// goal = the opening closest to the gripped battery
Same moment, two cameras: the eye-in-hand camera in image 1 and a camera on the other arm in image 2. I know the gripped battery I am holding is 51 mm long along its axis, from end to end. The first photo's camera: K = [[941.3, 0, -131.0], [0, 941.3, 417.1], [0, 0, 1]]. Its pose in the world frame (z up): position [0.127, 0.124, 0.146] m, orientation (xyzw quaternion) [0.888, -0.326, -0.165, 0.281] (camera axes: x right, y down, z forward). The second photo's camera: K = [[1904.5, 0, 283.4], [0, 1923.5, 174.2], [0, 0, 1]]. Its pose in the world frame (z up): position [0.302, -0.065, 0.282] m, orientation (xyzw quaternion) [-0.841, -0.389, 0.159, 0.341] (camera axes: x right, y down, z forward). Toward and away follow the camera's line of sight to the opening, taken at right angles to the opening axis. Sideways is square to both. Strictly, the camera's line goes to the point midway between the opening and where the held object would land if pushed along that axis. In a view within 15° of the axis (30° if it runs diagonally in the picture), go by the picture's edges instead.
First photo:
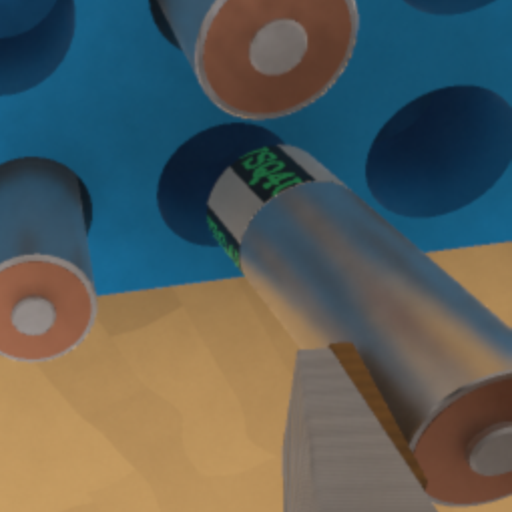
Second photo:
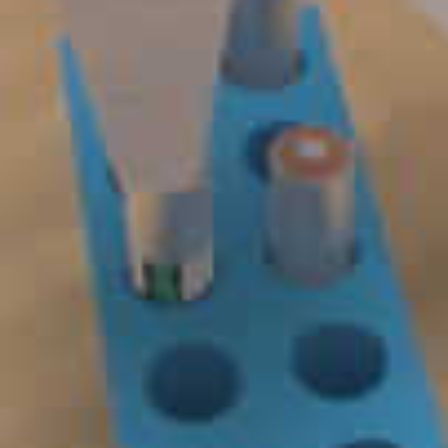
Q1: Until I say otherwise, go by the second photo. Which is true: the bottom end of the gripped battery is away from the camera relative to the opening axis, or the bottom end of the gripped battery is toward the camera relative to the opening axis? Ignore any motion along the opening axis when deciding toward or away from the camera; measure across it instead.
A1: Toward
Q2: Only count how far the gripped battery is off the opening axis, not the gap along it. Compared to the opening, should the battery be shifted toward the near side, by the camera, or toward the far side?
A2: Toward the far side, 4 mm.
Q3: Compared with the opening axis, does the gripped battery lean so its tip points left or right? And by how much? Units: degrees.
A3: Left, 1°
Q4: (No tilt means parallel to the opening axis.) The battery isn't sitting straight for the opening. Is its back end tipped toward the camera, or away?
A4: Toward
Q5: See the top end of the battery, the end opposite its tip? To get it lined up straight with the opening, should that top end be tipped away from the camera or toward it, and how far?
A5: Away from the camera, 8 degrees.
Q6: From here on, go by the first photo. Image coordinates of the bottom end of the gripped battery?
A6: (263, 200)
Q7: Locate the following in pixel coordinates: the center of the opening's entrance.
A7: (225, 187)
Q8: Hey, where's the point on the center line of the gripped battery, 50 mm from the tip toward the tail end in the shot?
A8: (494, 444)
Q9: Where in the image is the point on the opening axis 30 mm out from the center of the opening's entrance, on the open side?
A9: (279, 306)
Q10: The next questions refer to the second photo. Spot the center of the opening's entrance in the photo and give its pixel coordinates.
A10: (172, 270)
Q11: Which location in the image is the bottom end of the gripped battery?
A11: (172, 269)
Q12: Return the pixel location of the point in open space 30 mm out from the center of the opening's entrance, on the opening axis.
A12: (164, 150)
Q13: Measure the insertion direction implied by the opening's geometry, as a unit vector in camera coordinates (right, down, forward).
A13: [0.00, 0.70, 0.72]
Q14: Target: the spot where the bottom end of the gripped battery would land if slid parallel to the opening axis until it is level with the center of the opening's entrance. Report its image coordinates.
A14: (173, 287)
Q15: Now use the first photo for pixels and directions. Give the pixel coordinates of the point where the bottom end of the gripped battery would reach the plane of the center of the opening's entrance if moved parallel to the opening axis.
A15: (256, 184)
